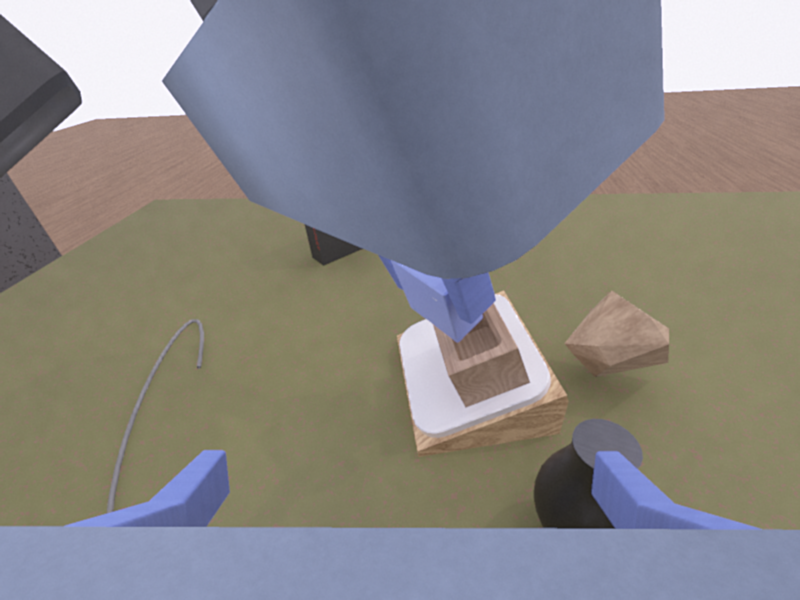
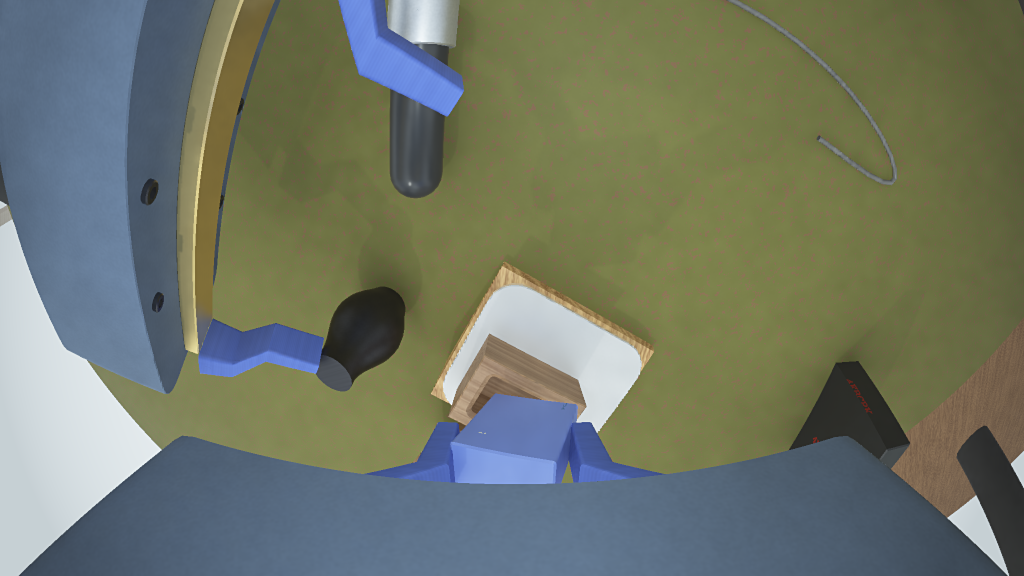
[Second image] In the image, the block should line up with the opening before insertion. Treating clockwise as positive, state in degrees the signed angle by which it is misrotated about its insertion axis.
-30°
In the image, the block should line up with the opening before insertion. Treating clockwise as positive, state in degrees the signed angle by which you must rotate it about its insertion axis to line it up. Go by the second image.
+30°
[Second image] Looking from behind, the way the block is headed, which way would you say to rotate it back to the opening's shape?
Clockwise.
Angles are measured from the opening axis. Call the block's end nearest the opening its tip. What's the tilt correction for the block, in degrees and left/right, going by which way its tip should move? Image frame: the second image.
17° left
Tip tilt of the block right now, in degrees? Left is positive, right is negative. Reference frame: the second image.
-17°
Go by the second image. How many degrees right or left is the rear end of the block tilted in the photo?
17° left.
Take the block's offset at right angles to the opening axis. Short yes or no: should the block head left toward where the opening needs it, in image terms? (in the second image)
Yes
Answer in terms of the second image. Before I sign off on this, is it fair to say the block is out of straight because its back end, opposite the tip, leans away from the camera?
No
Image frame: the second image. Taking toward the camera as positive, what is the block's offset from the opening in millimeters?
3.4 mm
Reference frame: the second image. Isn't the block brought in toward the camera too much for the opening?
Yes
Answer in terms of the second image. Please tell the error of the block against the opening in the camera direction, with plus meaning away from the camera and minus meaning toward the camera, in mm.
-3.4 mm
